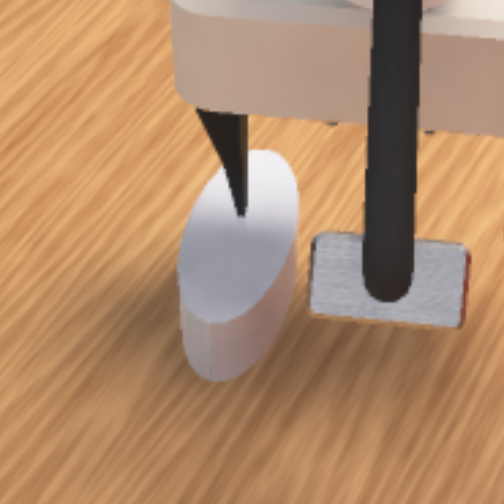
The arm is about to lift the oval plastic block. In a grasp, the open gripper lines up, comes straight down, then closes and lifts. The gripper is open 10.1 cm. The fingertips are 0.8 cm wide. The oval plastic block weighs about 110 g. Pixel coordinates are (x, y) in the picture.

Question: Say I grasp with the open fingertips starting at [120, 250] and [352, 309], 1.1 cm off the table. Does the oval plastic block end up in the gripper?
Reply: Yes.
